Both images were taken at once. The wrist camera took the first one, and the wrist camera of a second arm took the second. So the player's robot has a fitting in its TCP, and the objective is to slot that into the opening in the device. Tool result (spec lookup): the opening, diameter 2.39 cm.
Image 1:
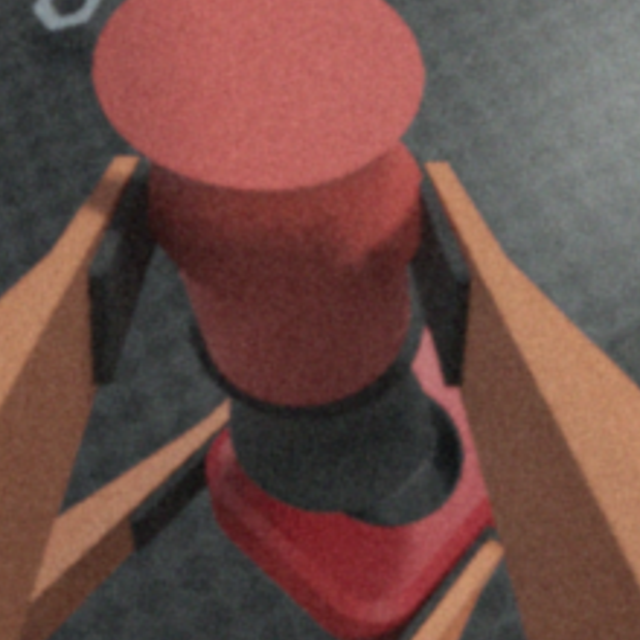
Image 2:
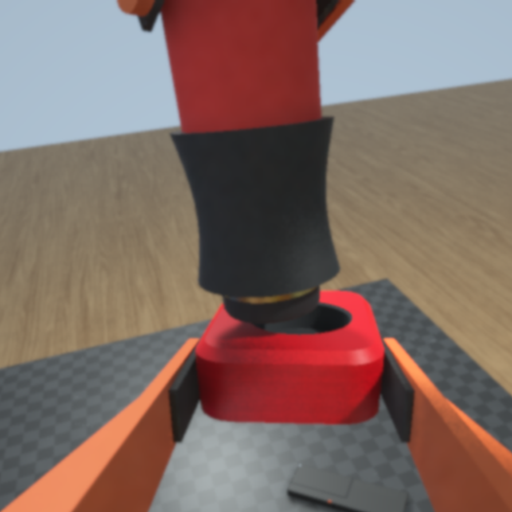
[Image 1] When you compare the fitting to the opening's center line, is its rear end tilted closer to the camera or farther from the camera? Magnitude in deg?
Closer, 1°
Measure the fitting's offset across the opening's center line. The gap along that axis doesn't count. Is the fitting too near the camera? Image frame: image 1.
Yes
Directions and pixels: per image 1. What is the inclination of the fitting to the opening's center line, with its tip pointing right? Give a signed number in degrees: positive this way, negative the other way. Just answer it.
6
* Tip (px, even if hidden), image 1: (332, 437)
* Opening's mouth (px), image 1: (385, 450)
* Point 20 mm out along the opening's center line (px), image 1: (394, 389)
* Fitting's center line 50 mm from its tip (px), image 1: (293, 251)
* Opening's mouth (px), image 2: (300, 316)
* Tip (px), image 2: (272, 304)
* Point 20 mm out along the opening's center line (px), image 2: (300, 231)
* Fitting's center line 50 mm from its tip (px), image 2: (242, 41)
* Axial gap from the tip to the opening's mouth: 4.7 mm
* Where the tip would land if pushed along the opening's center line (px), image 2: (272, 324)
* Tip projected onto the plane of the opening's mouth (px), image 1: (331, 451)
